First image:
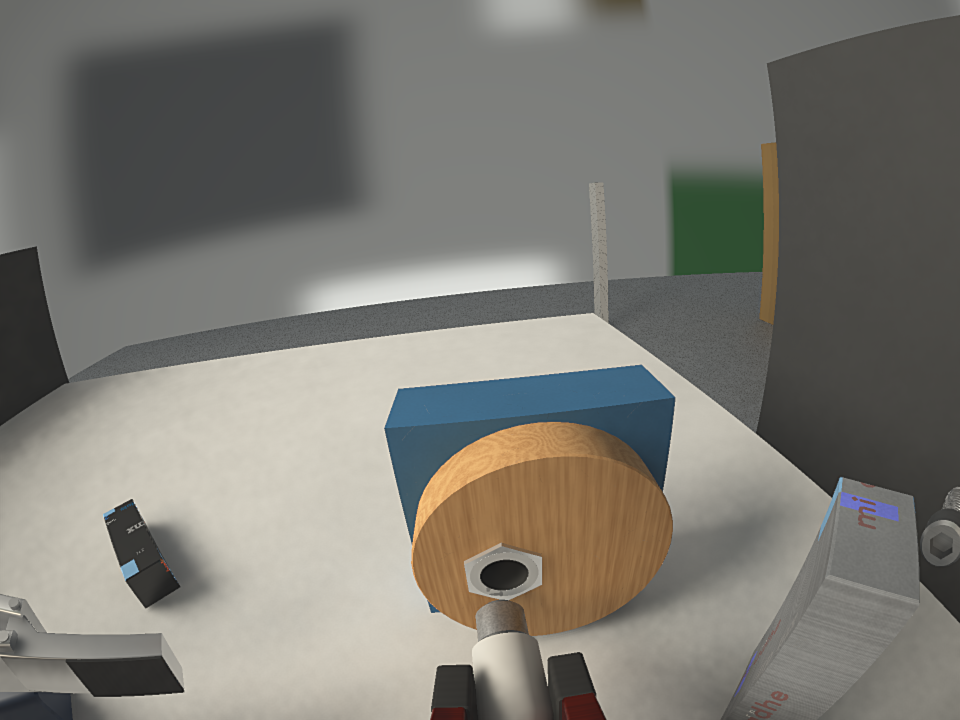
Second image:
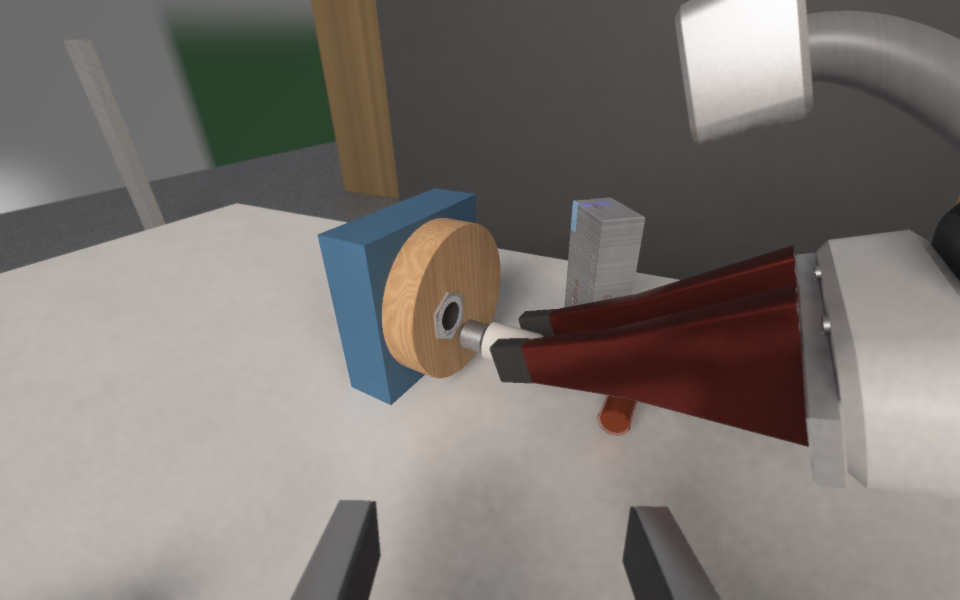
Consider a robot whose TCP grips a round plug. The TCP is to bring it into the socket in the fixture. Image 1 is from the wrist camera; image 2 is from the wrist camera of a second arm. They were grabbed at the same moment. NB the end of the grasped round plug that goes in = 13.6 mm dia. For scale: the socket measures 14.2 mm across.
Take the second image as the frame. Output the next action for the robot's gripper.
Swing the round plug's back end 3° towards the camera, pivoting on its tip. Move the round plug 5 mm up in the image and 1 mm towards the camera. Then guide it straight in.
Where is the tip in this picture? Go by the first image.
[499, 609]
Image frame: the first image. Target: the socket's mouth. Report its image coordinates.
[504, 575]
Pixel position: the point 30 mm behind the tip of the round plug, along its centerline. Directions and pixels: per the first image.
[513, 701]
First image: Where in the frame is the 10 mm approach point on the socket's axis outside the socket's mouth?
[507, 601]
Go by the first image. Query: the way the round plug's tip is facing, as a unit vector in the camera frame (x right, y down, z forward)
[-0.08, -0.35, 0.93]
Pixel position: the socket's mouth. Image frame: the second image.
[450, 316]
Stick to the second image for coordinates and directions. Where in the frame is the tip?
[463, 332]
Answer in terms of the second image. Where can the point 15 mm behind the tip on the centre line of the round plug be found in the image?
[492, 340]
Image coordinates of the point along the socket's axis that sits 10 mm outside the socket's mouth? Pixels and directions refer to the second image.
[468, 321]
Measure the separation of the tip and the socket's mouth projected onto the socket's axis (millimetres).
9 mm
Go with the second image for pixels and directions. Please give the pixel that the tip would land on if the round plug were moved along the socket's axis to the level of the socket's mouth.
[448, 327]
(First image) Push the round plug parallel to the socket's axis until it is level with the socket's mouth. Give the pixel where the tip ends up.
[497, 586]
